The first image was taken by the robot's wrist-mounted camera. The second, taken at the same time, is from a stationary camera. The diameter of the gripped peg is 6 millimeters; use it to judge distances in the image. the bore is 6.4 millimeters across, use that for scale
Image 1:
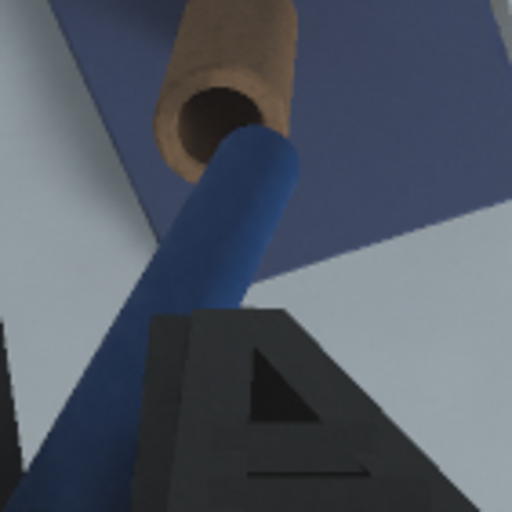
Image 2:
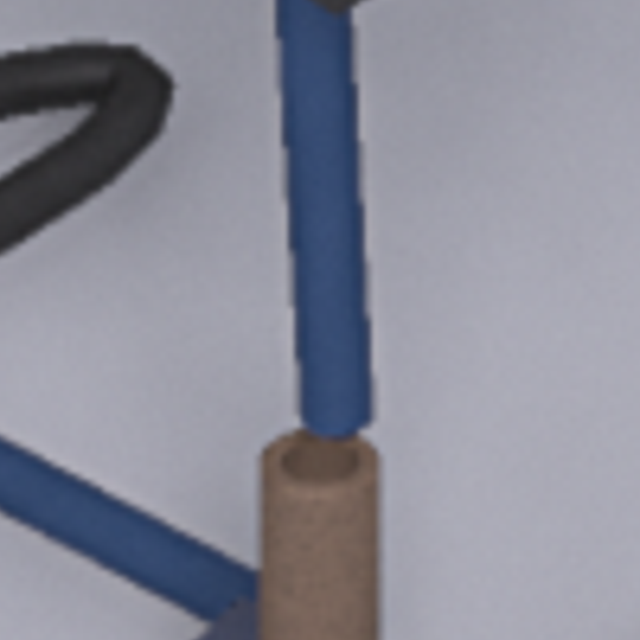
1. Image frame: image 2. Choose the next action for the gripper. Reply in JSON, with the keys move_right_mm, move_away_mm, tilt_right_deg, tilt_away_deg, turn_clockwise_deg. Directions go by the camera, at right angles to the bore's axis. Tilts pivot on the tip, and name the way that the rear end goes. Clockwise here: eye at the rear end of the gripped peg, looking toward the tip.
{"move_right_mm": -1.4, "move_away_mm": 2.8, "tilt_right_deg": 3, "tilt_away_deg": -7, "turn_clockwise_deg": 0}
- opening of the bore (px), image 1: (220,129)
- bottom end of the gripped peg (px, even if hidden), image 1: (259,161)
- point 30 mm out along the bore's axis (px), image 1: (185,314)
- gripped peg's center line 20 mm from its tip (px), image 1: (199,275)
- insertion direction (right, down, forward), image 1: [0.00, -0.55, 0.84]
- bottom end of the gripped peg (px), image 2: (337,426)
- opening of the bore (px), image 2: (319,458)
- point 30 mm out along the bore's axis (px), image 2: (321,141)
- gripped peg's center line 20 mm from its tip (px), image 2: (324,199)
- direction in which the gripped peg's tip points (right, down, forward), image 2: [0.02, 0.94, 0.33]
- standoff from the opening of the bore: 5 mm
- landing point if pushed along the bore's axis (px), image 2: (337,478)
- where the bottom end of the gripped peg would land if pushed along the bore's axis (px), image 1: (263,136)

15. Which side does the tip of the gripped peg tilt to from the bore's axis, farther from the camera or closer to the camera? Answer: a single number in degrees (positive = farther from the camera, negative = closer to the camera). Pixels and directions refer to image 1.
0
